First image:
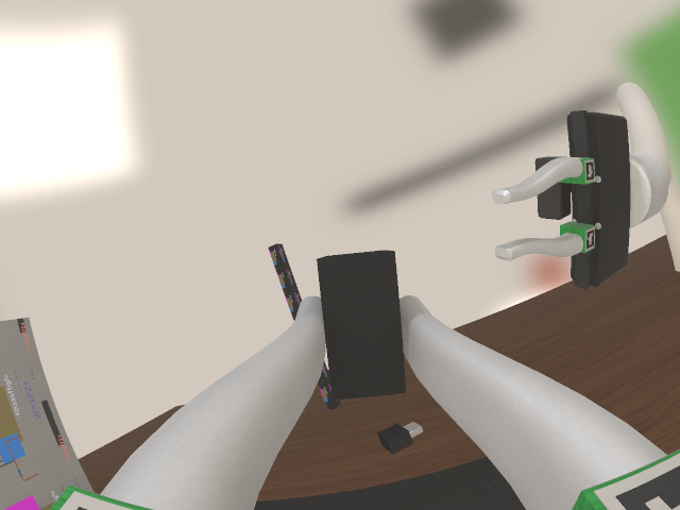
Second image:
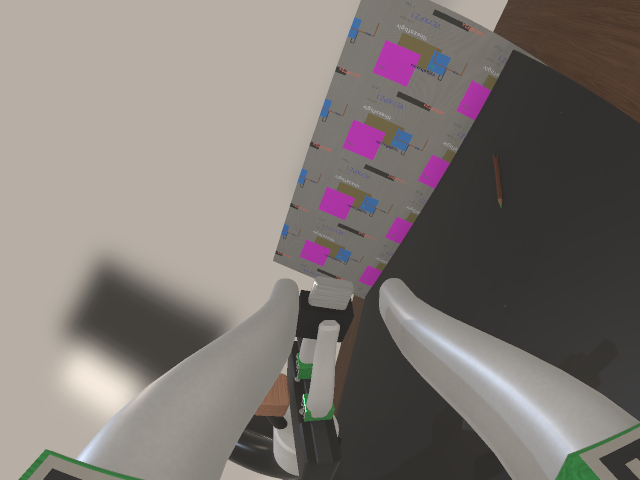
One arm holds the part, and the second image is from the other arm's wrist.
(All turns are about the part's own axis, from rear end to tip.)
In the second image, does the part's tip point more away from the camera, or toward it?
toward
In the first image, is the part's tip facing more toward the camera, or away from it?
away
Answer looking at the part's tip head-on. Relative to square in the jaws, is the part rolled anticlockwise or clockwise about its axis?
clockwise
